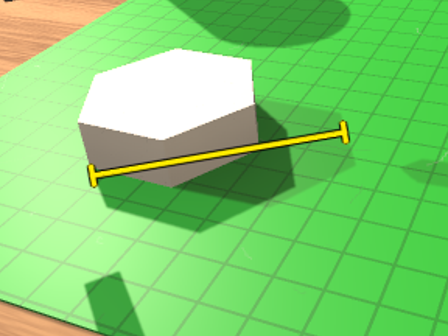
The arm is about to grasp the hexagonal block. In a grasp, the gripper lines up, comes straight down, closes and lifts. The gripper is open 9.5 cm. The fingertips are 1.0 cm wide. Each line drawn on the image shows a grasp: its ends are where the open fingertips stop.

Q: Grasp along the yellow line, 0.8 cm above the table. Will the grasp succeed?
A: No.
